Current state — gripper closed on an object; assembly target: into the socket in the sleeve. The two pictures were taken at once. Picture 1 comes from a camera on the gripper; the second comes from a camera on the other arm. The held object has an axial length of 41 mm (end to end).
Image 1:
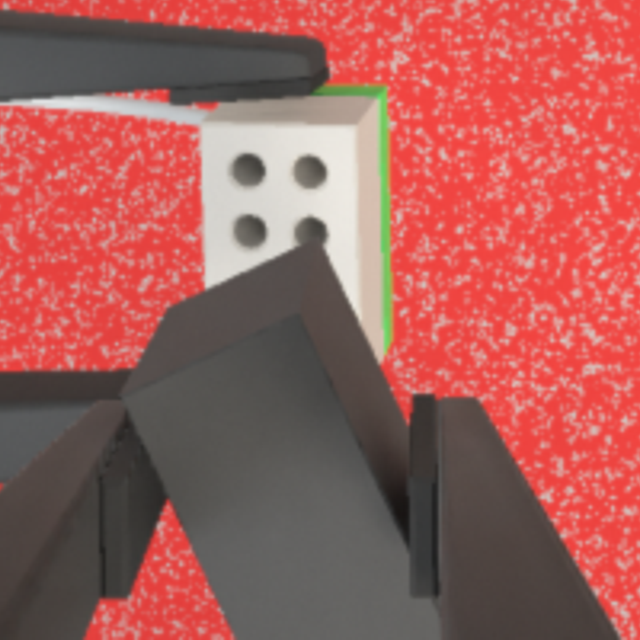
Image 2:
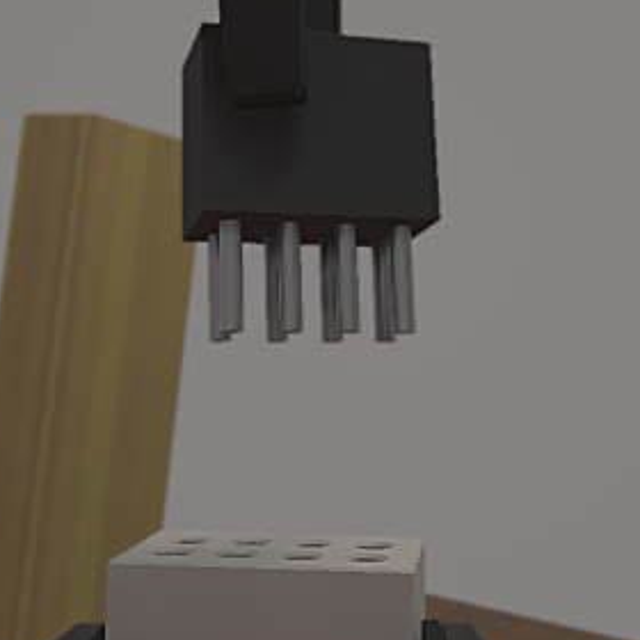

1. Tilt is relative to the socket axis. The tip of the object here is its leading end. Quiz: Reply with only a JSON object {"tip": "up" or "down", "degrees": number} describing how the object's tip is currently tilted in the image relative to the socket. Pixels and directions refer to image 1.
{"tip": "down", "degrees": 4.2}

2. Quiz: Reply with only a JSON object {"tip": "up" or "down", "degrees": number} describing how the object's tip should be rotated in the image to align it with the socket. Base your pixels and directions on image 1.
{"tip": "up", "degrees": 4.2}

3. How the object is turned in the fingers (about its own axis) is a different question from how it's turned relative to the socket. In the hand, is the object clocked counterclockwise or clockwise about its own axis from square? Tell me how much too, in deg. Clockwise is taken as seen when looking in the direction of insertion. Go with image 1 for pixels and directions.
Counterclockwise, 24.6°

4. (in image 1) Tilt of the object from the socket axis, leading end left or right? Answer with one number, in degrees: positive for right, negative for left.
-8.5

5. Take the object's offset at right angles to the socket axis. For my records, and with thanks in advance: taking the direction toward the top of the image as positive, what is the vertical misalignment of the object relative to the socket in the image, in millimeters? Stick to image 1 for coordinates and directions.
-2.3 mm

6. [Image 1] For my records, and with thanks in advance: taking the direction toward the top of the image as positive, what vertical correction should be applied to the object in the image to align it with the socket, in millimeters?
+2.3 mm

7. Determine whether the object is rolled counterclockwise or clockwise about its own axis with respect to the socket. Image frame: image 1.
Counterclockwise

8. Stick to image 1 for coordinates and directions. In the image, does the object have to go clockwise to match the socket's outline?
Yes.

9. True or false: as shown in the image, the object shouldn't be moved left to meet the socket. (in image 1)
False

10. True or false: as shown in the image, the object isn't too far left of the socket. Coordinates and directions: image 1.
True
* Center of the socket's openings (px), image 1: (280, 264)
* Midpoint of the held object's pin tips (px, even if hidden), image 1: (322, 369)
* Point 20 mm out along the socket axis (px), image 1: (239, 321)
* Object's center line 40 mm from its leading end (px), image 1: (292, 522)
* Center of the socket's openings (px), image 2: (275, 548)
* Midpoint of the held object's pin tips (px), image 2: (312, 336)
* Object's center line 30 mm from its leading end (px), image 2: (306, 129)
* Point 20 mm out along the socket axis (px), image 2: (278, 388)
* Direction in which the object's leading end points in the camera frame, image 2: [0.04, 0.97, -0.24]
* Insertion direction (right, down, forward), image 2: [-0.01, 1.00, -0.09]
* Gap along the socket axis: 2.65 cm
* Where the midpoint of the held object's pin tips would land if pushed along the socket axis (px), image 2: (309, 533)
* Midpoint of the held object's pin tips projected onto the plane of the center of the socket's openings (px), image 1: (366, 286)
